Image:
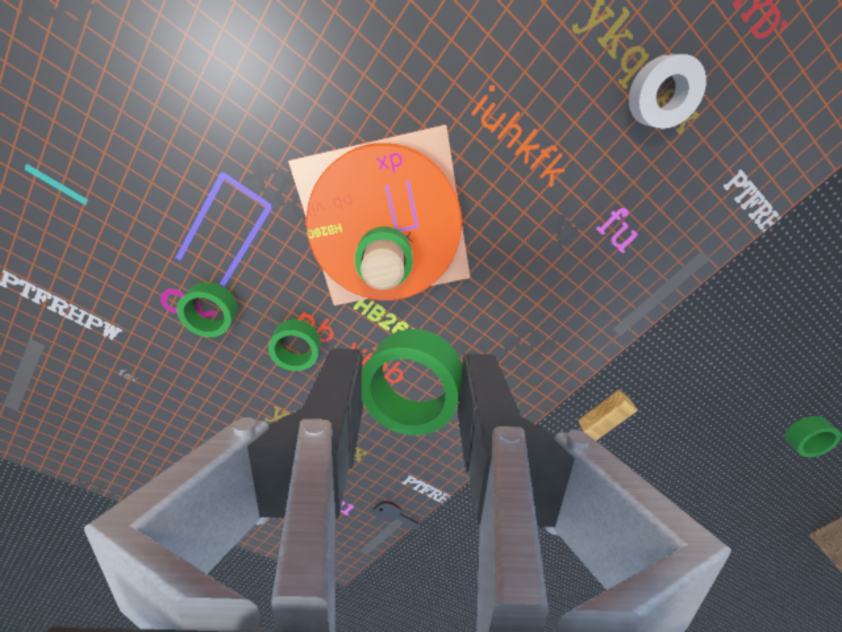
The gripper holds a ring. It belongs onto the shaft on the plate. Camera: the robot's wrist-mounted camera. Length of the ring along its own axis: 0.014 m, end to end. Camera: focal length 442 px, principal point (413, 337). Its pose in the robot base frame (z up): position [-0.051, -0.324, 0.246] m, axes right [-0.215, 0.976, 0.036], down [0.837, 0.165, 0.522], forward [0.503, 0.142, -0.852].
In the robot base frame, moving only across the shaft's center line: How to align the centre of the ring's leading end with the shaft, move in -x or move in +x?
-x

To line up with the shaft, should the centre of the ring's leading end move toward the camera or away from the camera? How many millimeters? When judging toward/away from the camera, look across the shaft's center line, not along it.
toward, 5.3 mm

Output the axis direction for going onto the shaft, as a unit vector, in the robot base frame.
[0.07, 0.03, -1.00]

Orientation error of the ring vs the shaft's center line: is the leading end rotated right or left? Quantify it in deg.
right, 14 degrees

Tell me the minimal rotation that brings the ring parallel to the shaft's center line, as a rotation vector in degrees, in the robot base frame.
[-14, -1, -1]

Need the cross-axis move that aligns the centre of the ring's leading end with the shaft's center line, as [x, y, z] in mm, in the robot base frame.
[-2.8, -15.4, -0.7]

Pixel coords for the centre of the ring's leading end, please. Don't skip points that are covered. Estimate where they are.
(417, 371)

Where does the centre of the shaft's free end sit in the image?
(382, 271)

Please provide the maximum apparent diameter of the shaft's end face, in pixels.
35 px

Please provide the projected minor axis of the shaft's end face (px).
33 px

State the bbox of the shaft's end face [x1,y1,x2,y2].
[365, 254, 399, 287]

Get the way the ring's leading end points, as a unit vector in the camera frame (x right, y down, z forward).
[0.22, -0.41, 0.88]

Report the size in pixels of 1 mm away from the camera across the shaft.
2.0

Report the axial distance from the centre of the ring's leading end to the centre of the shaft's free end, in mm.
82.7 mm

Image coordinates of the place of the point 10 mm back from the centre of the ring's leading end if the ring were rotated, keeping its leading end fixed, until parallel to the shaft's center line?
(417, 388)

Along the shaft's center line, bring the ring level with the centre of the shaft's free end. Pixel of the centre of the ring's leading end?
(412, 282)
